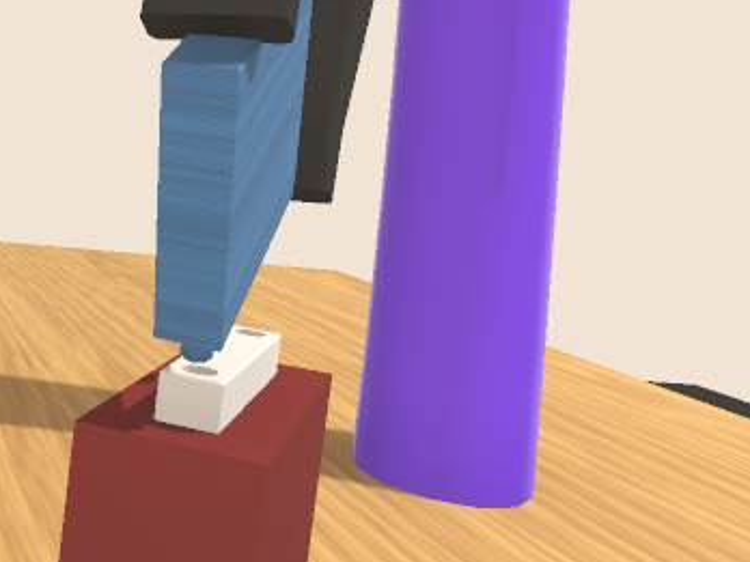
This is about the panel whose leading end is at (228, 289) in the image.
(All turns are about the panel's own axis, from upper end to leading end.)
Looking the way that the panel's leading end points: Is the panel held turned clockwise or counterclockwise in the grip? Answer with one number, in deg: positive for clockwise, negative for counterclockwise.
-3
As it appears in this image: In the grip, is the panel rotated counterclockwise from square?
Yes
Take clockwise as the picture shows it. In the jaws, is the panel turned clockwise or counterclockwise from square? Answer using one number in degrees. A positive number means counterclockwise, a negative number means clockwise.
3
